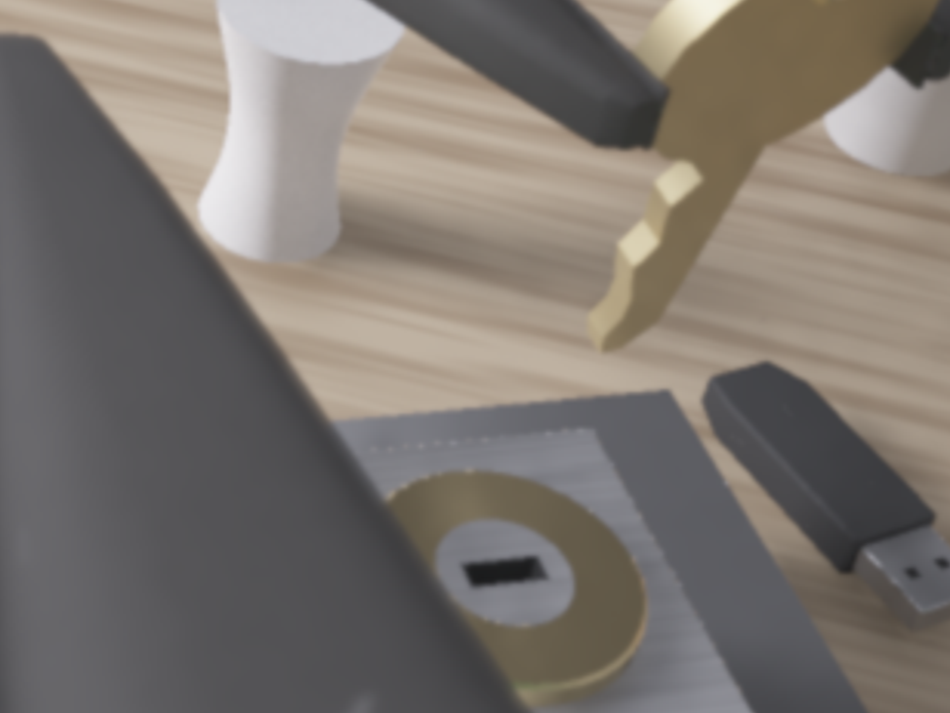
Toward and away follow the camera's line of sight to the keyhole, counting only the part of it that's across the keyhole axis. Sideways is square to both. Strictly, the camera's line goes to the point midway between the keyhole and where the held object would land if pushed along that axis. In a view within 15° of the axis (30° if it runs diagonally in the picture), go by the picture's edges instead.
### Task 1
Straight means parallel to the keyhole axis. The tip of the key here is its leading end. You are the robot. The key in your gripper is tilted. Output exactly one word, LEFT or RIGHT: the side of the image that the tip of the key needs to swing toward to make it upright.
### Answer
RIGHT
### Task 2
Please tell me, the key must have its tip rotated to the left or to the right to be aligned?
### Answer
To the right.
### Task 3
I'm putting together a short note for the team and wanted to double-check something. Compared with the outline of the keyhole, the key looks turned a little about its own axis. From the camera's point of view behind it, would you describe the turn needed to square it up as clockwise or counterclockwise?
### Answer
Clockwise
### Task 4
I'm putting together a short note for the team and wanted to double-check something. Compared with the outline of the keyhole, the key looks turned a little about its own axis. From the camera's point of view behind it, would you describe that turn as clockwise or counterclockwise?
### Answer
Counterclockwise
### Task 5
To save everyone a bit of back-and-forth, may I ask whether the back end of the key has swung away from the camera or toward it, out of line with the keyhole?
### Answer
Toward
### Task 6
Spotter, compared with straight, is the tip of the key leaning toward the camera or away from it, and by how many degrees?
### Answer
Away from the camera, 10°
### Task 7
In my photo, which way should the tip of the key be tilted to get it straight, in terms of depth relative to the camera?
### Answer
Toward the camera
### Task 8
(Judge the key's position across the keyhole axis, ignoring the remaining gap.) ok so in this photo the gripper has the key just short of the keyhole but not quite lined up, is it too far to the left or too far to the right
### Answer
too far to the right
